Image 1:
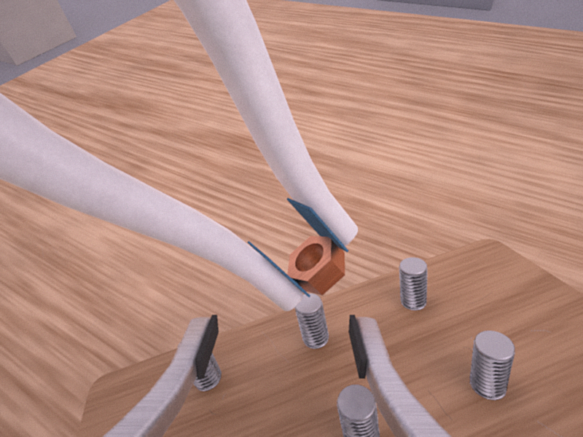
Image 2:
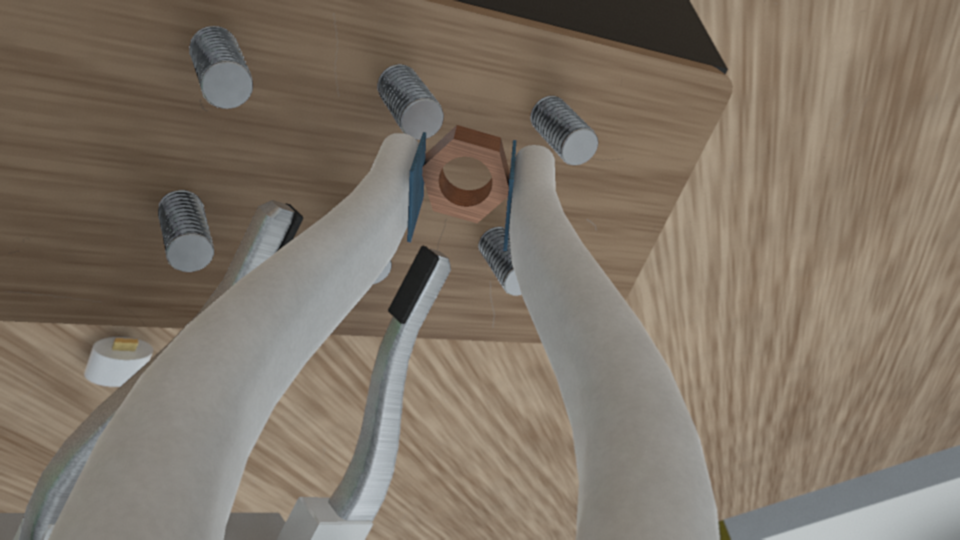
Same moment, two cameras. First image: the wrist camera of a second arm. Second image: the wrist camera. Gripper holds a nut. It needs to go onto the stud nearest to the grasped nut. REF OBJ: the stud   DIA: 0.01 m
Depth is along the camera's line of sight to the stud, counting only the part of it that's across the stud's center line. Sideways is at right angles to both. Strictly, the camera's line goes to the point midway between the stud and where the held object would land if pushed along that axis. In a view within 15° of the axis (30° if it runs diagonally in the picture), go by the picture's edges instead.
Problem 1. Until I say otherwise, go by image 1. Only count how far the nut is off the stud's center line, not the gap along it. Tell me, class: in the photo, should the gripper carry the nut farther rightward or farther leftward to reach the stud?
It should carry it farther leftward.
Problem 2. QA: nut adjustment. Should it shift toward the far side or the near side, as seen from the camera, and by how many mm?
Far side, 1.3 mm
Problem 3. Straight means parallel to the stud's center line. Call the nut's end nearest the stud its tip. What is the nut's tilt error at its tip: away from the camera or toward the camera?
The tip is off by 5° away from the camera.
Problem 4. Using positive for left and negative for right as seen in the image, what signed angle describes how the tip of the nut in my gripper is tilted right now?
-26°
